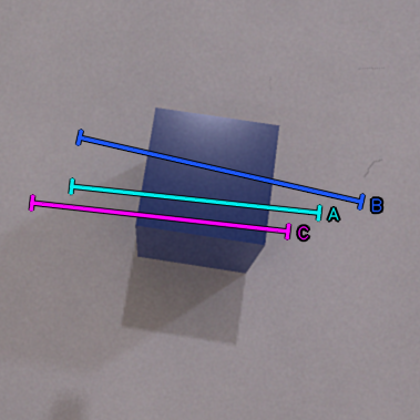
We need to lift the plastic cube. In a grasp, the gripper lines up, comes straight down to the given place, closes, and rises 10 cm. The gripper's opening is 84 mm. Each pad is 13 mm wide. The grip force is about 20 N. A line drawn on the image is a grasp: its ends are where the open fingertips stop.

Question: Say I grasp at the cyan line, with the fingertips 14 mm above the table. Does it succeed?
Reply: Yes
